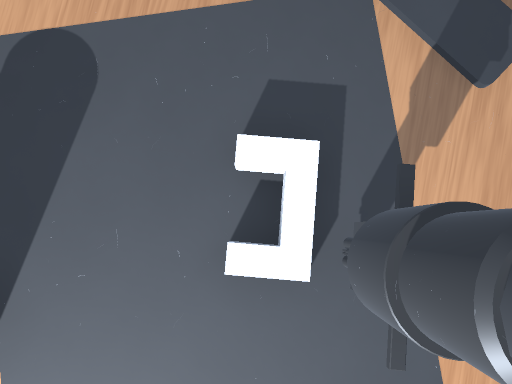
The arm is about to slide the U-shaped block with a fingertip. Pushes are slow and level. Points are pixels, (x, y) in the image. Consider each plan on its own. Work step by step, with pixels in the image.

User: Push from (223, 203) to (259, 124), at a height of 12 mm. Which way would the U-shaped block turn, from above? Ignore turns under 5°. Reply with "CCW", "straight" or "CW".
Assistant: Center of mass: (280, 208)
Looking along the push, its line passes 46 mm left of the center of mass.
Pushing on the left turns it clockwise.
Answer: CW

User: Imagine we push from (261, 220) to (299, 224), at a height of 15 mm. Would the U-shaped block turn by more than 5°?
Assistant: Center of mass: (280, 208)
Looking along the push, its line passes 12 mm right of the center of mass.
Pushing on the right turns it counterclockwise.
Answer: Yes

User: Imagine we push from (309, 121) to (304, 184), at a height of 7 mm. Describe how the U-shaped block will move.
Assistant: Center of mass: (280, 208)
Looking along the push, its line passes 20 mm left of the center of mass.
Pushing on the left turns it clockwise.
Answer: It slides, and turns clockwise by about 10° (seen from above).

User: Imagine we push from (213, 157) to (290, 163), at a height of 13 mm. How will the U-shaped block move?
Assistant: Center of mass: (280, 208)
Looking along the push, its line passes 39 mm left of the center of mass.
Pushing on the left turns it clockwise.
Answer: It slides, and turns clockwise by about 35° (seen from above).

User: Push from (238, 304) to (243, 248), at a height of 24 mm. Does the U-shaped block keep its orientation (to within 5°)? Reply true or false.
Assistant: Center of mass: (280, 208)
Looking along the push, its line passes 28 mm left of the center of mass.
Pushing on the left turns it clockwise.
Answer: false

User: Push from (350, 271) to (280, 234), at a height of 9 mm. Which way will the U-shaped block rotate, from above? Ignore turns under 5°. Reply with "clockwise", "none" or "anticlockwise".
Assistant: Center of mass: (280, 208)
Looking along the push, its line passes 19 mm left of the center of mass.
Pushing on the left turns it clockwise.
Answer: clockwise

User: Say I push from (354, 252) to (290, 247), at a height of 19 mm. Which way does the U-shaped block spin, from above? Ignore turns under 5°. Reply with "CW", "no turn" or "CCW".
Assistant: Center of mass: (280, 208)
Looking along the push, its line passes 32 mm left of the center of mass.
Pushing on the left turns it clockwise.
Answer: CW
